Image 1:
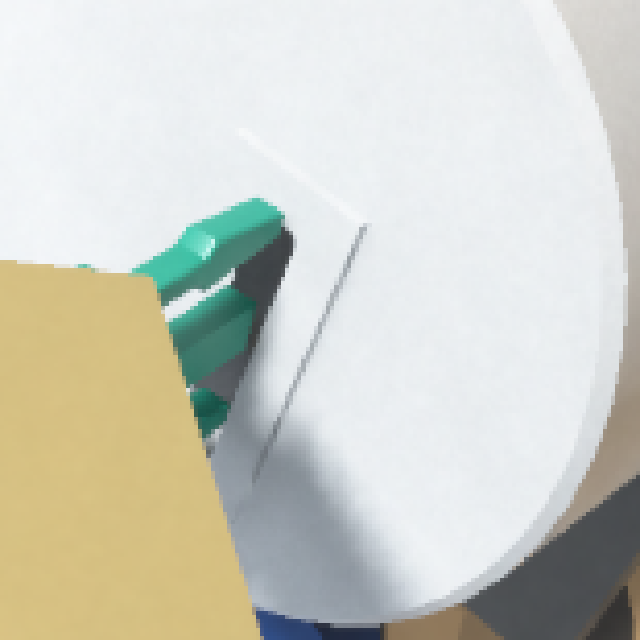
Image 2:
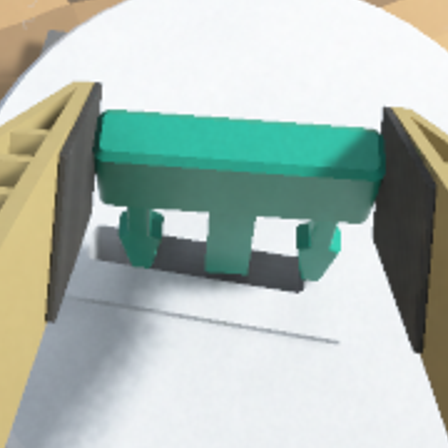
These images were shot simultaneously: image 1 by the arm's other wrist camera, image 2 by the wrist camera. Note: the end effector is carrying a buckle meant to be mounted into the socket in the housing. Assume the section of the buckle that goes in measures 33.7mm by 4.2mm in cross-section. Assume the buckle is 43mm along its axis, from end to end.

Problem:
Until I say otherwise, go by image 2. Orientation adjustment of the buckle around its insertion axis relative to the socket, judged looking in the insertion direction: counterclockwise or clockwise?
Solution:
clockwise
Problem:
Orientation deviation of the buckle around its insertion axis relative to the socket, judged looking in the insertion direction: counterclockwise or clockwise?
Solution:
counterclockwise
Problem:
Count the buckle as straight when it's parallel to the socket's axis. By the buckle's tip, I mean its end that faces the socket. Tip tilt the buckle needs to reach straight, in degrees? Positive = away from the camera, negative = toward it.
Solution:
-4.5°
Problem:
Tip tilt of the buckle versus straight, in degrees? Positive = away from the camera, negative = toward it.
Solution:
+4.5°
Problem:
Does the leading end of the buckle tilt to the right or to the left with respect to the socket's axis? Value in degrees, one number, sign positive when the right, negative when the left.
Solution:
0.4
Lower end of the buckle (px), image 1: (238,315)
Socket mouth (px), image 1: (232,342)
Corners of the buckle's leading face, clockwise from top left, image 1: (253,194), (285,213), (224,425), (196,406)
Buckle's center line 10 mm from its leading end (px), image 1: (183,351)
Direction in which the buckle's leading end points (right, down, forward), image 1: [0.68, -0.44, 0.58]
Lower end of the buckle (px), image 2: (226,260)
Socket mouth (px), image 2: (197,258)
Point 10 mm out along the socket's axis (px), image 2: (199,230)
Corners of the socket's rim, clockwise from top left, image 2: (94,223), (307,258), (304,294), (85,258)
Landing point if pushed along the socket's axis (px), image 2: (226,263)
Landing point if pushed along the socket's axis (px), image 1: (244,312)
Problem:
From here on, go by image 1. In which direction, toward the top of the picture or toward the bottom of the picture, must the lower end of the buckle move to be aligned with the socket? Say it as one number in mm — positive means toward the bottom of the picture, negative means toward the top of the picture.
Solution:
2.4
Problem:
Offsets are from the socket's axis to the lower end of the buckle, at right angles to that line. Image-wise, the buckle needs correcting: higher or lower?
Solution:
Lower
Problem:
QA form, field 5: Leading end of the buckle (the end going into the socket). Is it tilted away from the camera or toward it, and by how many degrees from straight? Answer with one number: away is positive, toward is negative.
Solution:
2.2°
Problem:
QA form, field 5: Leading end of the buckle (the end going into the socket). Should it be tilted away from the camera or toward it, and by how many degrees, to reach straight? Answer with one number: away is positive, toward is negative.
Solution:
-2.2°
